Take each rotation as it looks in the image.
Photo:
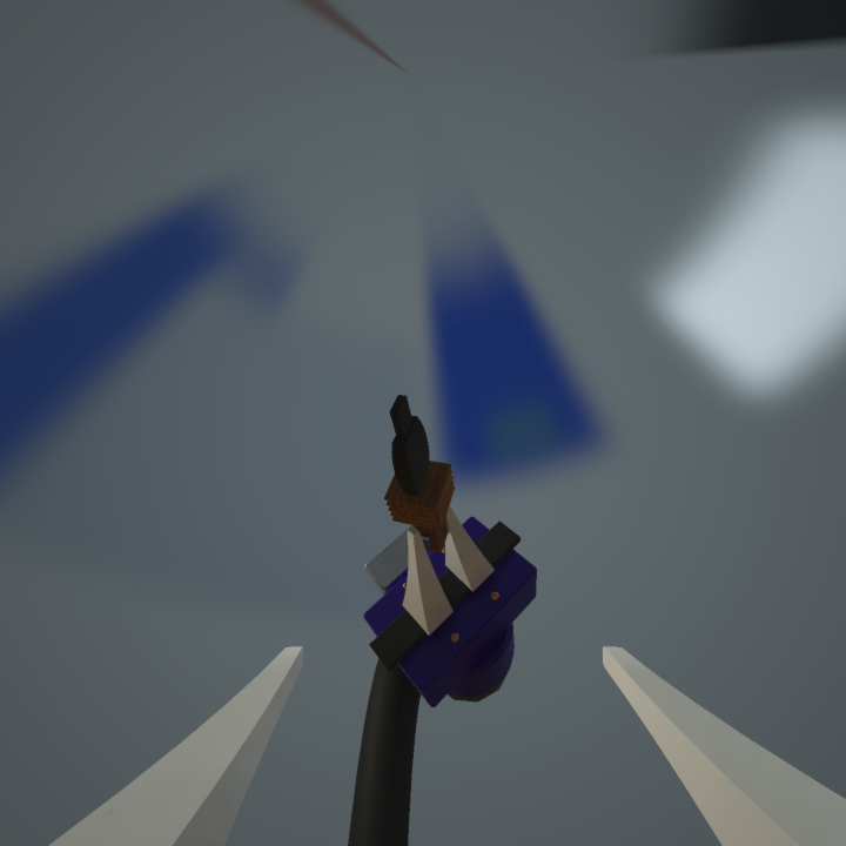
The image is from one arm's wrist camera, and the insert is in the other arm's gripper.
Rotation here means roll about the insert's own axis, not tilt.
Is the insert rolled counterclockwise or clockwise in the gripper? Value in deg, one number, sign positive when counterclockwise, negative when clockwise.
31
